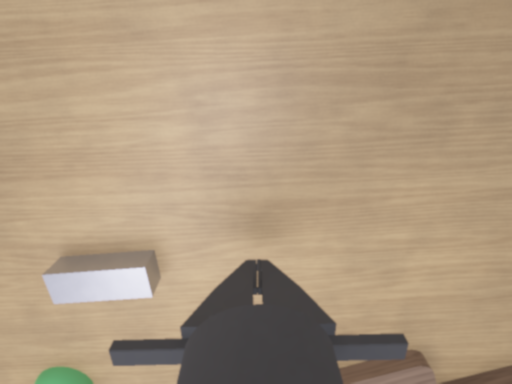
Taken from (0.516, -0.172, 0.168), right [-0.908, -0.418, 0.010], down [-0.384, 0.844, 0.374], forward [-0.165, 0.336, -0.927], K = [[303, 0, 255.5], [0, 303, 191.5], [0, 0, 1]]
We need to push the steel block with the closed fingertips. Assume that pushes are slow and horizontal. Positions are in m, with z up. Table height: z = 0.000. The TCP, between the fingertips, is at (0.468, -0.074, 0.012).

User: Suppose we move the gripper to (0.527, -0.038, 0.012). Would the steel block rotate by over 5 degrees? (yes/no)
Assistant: no
